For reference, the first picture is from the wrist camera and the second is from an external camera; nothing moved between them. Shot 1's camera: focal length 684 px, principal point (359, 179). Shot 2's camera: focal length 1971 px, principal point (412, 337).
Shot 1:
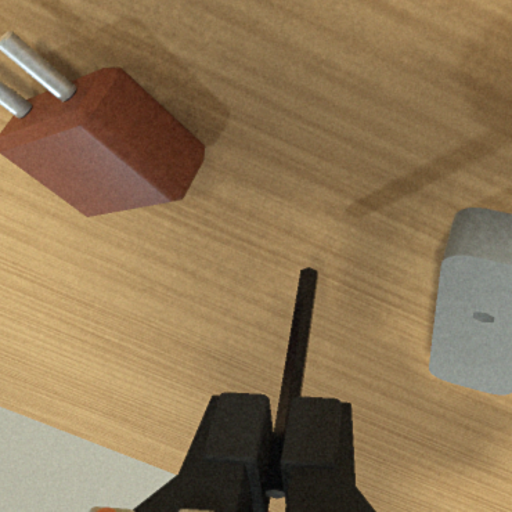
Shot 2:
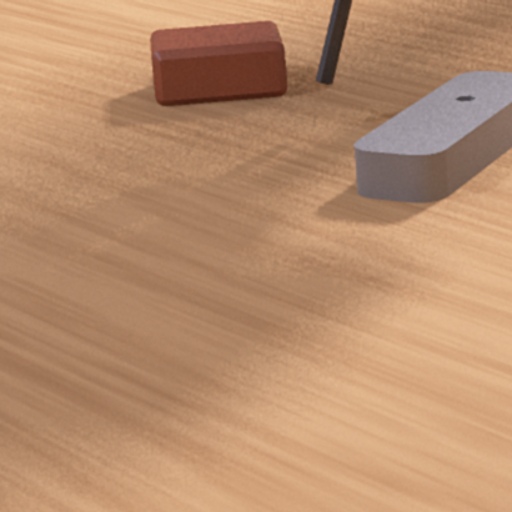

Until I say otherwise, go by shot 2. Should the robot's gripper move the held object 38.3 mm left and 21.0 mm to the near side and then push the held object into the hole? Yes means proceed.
No. That move goes the wrong way. Tilt the held object's tail end 17 degrees left and 5 degrees to the near side, pivoting on its tip. Move the held object 38.3 mm right and 21.0 mm to the near side. Then push it straight in.
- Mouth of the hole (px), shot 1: (483, 317)
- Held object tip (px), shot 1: (309, 272)
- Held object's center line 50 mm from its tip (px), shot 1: (278, 472)
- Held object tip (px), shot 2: (323, 82)
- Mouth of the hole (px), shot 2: (465, 98)
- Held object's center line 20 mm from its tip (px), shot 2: (340, 12)
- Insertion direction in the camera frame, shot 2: [0.05, 0.92, 0.38]
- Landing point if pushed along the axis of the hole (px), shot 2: (324, 85)
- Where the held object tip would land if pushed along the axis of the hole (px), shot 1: (310, 269)
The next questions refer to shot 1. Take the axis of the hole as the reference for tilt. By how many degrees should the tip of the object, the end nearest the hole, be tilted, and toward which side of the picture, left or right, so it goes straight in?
11° to the right
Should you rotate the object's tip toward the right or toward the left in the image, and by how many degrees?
Toward the right, 11°
